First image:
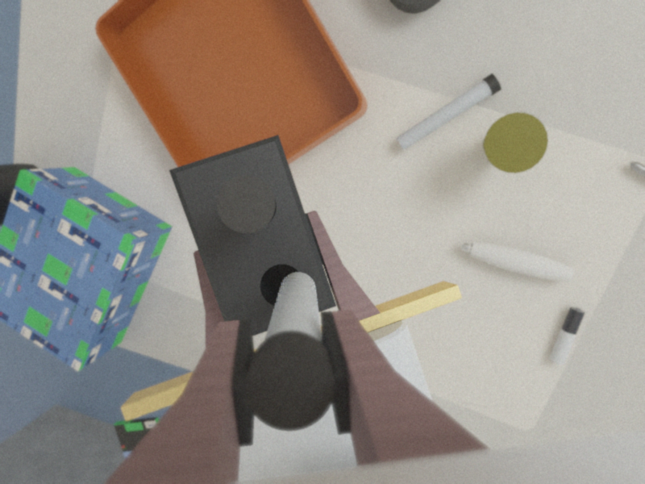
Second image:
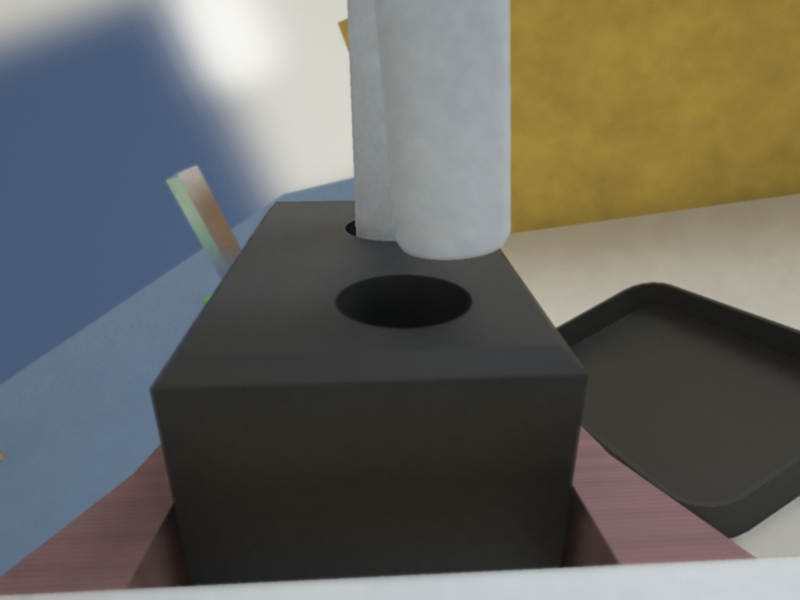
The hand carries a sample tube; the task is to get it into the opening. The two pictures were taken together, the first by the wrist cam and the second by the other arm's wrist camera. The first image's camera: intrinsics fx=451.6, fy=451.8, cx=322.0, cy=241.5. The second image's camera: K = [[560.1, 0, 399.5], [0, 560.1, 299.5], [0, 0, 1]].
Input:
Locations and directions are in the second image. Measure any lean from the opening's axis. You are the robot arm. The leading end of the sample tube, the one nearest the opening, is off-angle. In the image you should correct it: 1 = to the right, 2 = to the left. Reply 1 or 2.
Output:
2

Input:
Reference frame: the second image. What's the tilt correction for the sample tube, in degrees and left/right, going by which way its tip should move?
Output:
4° left

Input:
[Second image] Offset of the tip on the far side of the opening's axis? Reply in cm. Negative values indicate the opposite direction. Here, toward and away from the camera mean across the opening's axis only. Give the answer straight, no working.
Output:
-0.12
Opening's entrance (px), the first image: (281, 285)
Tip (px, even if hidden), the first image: (298, 289)
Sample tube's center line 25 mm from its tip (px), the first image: (296, 306)
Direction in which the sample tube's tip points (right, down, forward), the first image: [-0.04, -0.08, 1.00]
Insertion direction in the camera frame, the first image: [-0.11, -0.07, 0.99]
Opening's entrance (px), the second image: (403, 298)
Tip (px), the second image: (452, 242)
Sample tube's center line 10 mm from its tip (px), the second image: (447, 137)
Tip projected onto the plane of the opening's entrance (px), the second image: (450, 303)
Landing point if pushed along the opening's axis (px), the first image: (297, 285)

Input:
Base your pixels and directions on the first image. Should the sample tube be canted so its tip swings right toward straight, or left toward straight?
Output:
Left

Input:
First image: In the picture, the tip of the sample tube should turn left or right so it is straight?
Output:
left
